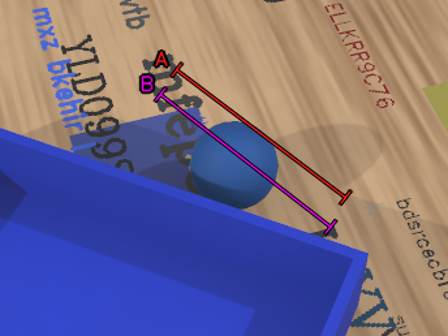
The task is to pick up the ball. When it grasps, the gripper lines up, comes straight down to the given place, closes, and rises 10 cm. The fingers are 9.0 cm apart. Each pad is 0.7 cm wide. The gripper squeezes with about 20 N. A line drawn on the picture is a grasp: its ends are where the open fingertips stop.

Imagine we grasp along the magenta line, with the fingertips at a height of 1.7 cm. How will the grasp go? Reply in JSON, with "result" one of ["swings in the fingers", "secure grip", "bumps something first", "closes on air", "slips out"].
{"result": "secure grip"}
